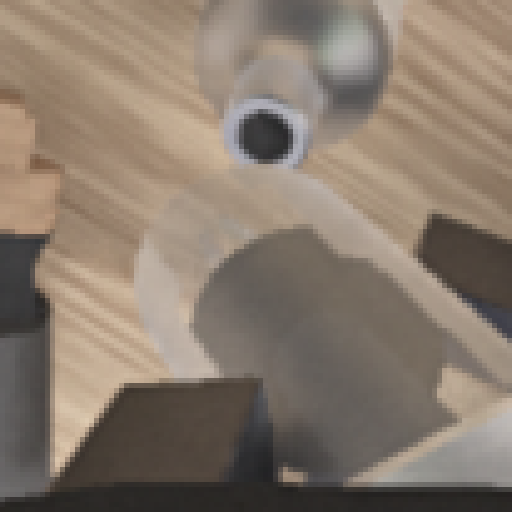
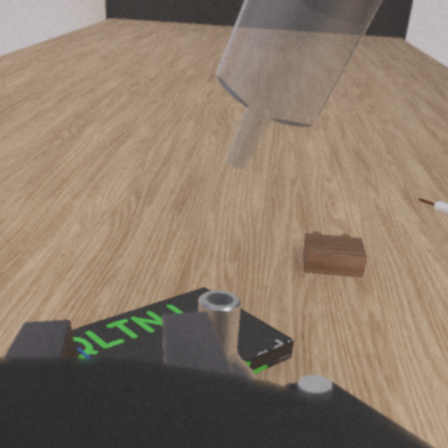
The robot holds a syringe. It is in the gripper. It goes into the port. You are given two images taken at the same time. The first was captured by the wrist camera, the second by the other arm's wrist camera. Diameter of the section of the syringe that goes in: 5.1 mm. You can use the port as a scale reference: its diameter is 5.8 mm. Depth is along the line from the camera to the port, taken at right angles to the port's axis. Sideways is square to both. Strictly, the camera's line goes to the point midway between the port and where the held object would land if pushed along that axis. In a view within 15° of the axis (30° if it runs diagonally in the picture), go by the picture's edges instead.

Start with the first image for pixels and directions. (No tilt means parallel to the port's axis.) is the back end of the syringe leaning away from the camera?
no
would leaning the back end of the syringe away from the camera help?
yes
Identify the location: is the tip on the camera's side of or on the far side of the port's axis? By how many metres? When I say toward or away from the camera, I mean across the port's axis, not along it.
0.002 m to the camera's side
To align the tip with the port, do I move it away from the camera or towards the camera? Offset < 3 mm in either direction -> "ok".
ok
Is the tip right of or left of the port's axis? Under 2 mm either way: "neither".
neither
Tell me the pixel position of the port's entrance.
[265, 137]
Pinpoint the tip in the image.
[222, 239]
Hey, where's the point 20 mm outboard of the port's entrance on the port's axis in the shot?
[237, 218]
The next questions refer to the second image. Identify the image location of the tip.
[236, 162]
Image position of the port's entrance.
[219, 299]
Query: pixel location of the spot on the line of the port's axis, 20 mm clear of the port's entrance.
[226, 206]
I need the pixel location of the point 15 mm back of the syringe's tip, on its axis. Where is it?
[271, 88]
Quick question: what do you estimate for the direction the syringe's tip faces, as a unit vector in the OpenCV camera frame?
[-0.37, 0.66, 0.66]
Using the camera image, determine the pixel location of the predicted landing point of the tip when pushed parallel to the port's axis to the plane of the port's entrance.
[226, 297]
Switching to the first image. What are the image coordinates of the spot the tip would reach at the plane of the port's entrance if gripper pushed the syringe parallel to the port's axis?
[263, 121]
